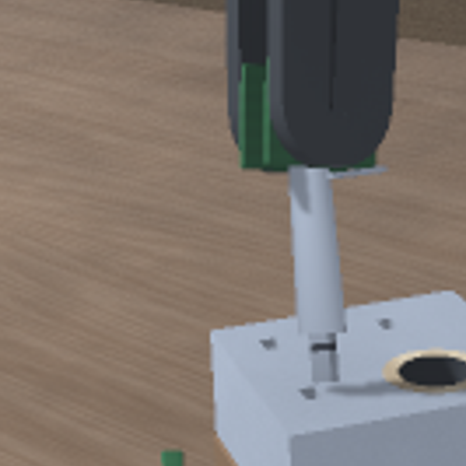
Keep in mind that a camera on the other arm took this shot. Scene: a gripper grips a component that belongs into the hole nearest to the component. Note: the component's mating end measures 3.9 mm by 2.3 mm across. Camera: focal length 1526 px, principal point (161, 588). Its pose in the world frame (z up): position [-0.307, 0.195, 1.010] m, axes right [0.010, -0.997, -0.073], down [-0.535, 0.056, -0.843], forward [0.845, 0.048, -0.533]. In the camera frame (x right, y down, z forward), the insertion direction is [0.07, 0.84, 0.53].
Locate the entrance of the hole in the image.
(310, 393)
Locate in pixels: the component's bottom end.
(325, 381)
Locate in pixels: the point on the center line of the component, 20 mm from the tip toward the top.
(316, 261)
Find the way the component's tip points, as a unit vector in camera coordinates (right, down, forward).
[0.10, 0.97, 0.21]
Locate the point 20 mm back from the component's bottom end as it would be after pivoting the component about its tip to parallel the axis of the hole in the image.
(324, 269)
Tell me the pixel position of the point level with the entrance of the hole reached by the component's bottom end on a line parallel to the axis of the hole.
(326, 390)
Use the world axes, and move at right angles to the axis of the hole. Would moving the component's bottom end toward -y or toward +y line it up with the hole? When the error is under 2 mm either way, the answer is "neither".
+y
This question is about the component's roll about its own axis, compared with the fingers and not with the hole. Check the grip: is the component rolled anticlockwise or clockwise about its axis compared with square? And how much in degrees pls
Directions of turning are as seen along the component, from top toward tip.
Can't tell exactly from this view: somewhere between 7 deg clockwise and 63 deg anticlockwise. A closer look or another angle would help.
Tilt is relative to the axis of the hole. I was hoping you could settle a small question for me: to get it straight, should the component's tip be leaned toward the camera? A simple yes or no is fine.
No
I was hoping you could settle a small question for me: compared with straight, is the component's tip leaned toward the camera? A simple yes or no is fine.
Yes
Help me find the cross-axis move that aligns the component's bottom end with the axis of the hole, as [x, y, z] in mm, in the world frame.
[-0.6, 2.6, 0.0]
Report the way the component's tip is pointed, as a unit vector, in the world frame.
[-0.34, -0.04, -0.94]
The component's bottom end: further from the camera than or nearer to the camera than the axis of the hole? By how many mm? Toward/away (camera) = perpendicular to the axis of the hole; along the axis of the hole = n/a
0.8 mm further
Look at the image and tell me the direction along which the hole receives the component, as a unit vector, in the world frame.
[0.00, 0.00, -1.00]
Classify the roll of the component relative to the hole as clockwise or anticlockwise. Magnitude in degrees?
Can't tell exactly from this view: probably between 13 deg clockwise and 57 deg anticlockwise. I'd look again from closer, or from another side.
